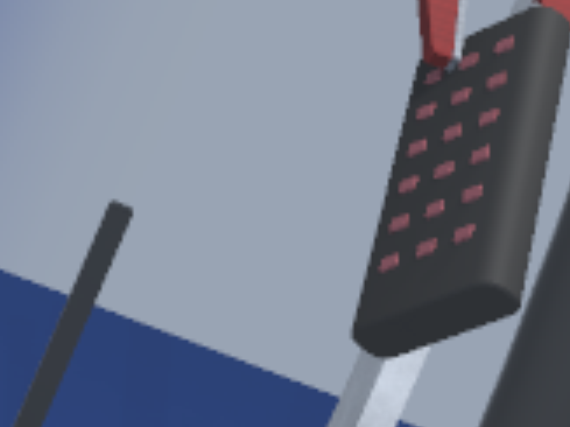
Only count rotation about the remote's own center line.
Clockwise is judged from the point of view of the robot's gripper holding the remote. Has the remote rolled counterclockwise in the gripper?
yes
